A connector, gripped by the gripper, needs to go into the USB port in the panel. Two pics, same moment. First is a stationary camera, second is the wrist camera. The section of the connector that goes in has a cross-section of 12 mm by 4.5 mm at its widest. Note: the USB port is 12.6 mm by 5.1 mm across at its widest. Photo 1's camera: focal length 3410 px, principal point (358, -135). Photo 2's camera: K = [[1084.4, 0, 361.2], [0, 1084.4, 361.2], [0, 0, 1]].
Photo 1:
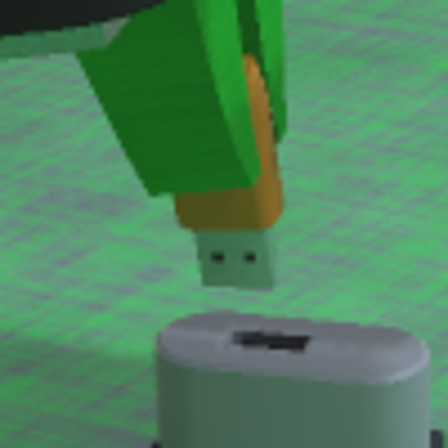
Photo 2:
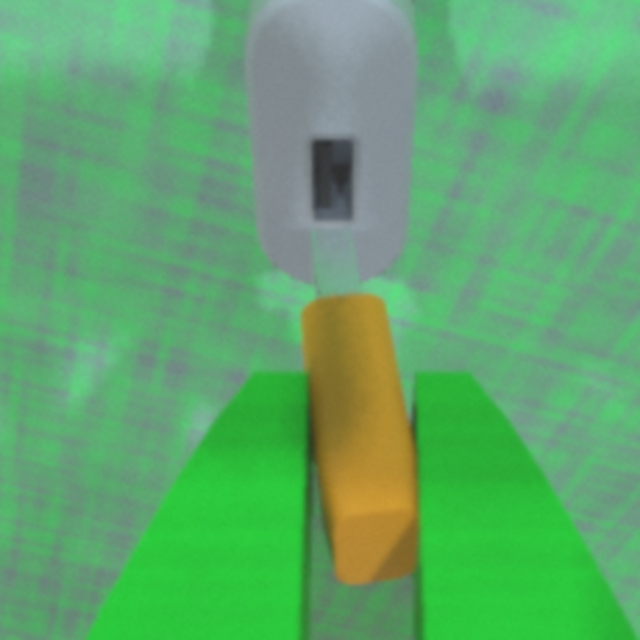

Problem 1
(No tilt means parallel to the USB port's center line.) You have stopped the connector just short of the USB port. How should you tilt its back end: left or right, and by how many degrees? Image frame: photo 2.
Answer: Left, 7.3°

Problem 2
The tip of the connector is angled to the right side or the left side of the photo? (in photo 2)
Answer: It is angled to the left side.

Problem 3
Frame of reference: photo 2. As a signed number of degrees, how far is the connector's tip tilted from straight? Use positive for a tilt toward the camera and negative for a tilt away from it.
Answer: +4.8°

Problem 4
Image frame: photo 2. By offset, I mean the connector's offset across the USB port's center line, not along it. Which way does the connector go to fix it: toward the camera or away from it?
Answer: Toward the camera, 4.2 mm.

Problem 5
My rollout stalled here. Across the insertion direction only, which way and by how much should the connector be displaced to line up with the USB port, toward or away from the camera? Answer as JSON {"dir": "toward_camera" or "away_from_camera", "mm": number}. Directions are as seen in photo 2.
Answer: {"dir": "toward_camera", "mm": 4.2}

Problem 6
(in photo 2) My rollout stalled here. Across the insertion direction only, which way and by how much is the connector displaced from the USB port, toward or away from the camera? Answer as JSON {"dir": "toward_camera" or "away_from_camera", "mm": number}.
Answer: {"dir": "away_from_camera", "mm": 4.2}
